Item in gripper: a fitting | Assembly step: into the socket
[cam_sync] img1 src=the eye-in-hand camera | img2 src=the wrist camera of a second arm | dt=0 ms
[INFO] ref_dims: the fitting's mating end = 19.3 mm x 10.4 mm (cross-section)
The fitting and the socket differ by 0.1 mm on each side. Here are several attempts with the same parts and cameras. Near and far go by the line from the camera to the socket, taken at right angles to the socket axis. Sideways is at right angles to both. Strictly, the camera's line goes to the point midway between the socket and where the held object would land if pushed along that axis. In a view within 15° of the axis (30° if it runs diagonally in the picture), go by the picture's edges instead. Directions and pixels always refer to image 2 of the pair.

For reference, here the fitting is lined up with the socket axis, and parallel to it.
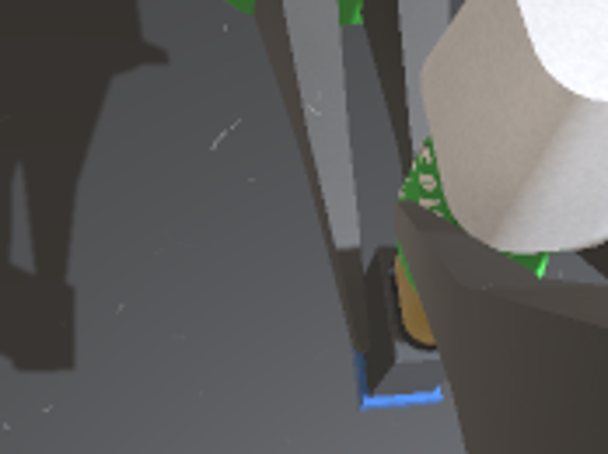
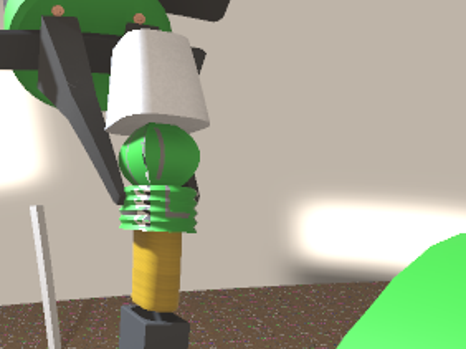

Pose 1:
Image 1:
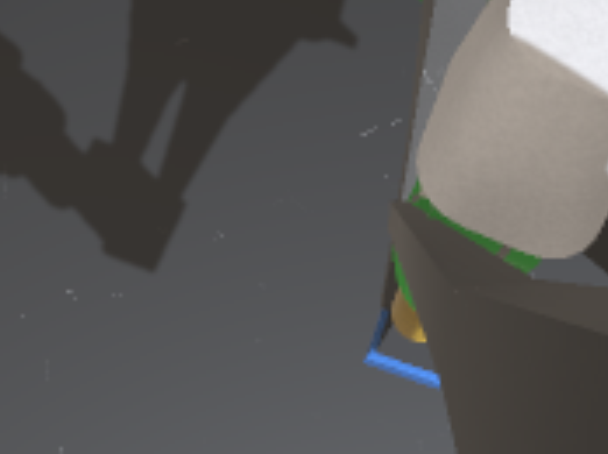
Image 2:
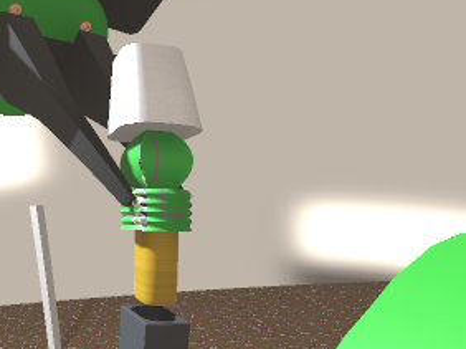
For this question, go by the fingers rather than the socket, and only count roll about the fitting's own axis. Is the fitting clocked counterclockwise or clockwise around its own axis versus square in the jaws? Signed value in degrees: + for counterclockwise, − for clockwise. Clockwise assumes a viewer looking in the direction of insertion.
-28
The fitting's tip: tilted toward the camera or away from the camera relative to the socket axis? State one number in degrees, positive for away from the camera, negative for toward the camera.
0
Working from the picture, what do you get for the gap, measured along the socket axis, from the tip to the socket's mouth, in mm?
2.3 mm

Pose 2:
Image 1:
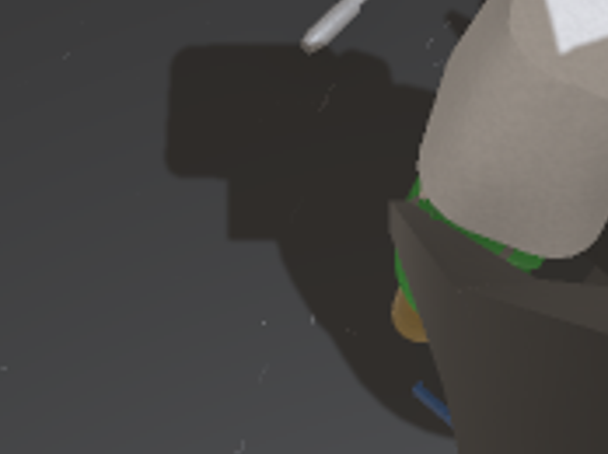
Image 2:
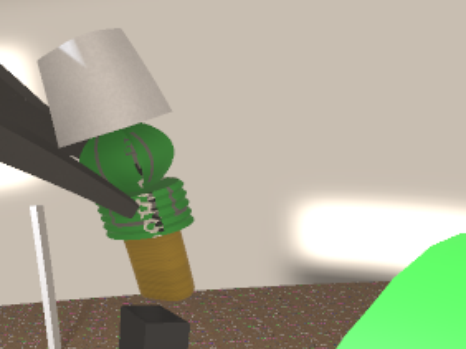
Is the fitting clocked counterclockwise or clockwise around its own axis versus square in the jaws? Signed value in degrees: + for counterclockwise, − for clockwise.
-26
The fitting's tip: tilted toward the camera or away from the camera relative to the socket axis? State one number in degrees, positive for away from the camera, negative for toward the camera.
16
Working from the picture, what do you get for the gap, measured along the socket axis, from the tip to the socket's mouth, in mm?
5.2 mm

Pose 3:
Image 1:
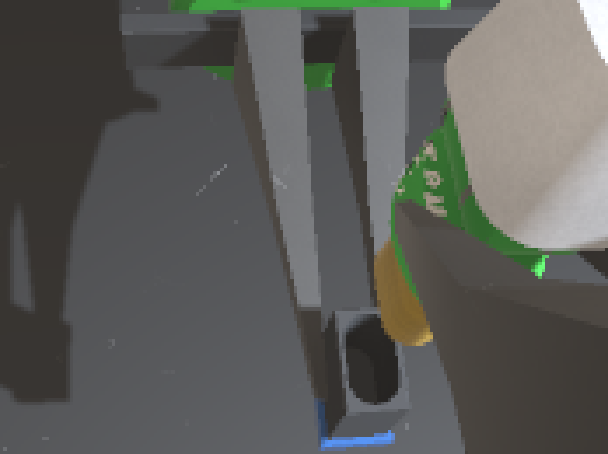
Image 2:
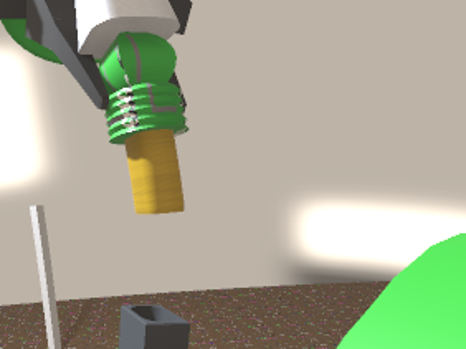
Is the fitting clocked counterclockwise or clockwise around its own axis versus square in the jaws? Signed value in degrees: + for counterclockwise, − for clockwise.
0
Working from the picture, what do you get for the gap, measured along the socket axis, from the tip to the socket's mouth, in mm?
28.7 mm

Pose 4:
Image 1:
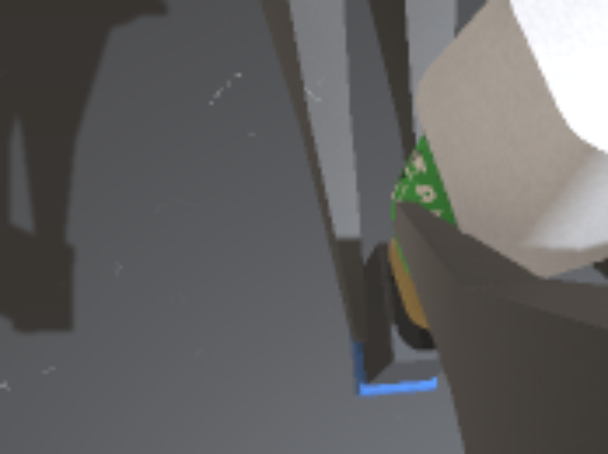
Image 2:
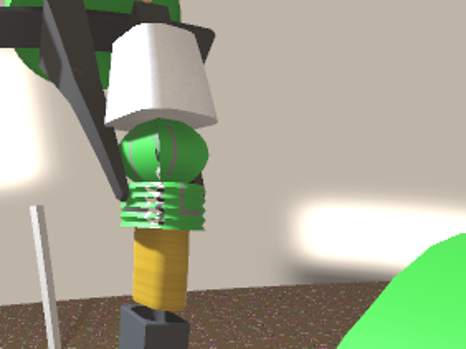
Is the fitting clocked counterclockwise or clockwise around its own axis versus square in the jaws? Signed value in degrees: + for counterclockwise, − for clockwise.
10
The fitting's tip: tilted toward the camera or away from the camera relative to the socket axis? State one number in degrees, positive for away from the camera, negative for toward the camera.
0
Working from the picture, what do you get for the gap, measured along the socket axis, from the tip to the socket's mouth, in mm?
3.3 mm

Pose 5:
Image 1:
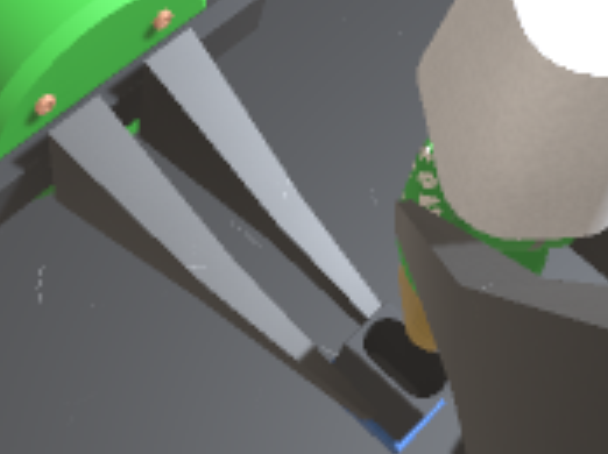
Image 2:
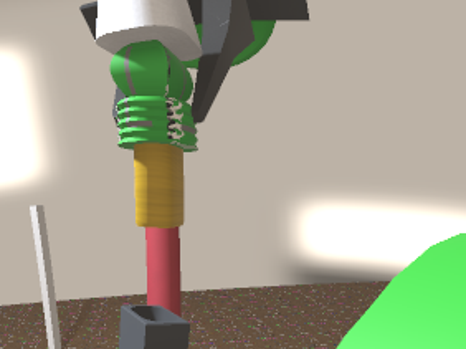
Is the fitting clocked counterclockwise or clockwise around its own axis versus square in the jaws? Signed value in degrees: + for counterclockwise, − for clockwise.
-2
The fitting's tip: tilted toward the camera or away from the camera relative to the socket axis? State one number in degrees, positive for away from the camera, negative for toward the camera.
3
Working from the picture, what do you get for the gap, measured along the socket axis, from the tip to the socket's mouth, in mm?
25.2 mm
